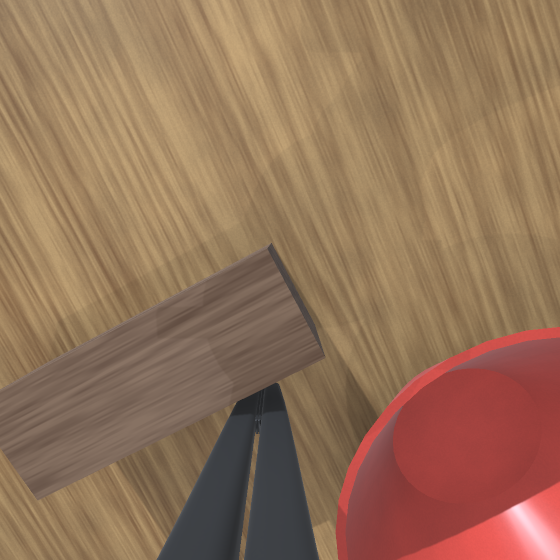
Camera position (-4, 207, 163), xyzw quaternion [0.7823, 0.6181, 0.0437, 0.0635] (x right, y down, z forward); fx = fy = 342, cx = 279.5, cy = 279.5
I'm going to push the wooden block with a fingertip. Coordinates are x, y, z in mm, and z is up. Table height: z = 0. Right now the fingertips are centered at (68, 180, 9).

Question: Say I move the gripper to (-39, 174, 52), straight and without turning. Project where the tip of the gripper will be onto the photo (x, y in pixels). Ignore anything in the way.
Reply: (156, 142)

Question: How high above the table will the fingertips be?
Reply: 52 mm

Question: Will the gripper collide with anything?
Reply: Yes

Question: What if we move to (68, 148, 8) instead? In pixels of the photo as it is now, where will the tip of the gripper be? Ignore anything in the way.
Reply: (200, 400)

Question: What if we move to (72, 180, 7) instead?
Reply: (265, 393)

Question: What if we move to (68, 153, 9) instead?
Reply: (208, 398)
